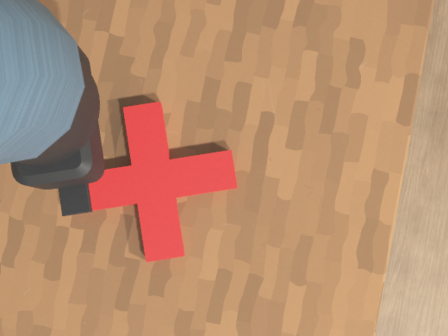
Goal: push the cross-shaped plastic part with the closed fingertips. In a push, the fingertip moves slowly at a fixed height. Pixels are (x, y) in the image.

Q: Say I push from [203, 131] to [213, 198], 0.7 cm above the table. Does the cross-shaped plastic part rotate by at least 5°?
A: Yes.

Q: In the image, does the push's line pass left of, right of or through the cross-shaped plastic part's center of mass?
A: Right of it

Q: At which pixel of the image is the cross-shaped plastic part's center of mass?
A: [154, 181]

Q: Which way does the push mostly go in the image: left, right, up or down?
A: down
